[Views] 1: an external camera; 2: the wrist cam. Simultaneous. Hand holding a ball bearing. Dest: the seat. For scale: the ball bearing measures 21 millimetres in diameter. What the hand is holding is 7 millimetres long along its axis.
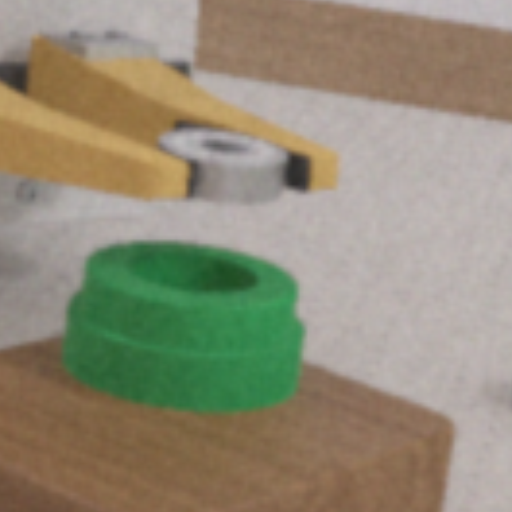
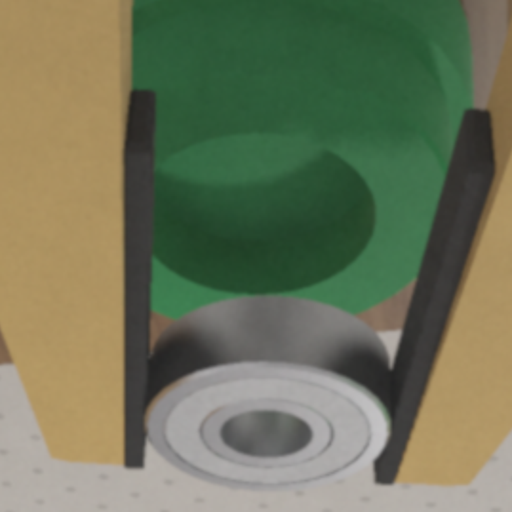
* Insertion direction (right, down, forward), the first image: [-0.13, 0.95, 0.27]
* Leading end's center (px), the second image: (268, 369)
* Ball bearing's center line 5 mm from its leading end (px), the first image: (222, 156)
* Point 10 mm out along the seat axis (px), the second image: (250, 311)
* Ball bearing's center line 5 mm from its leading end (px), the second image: (266, 418)
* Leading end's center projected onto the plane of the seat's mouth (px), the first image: (207, 273)
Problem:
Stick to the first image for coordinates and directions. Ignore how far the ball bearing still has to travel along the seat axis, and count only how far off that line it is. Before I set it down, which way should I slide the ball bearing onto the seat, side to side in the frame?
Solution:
Left
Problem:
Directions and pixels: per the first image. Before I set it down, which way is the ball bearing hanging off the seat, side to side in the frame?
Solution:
Right
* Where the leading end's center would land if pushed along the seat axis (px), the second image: (274, 232)
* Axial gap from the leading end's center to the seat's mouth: 15 mm
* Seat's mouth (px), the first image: (192, 272)
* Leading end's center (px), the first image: (218, 186)
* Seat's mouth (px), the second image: (254, 221)
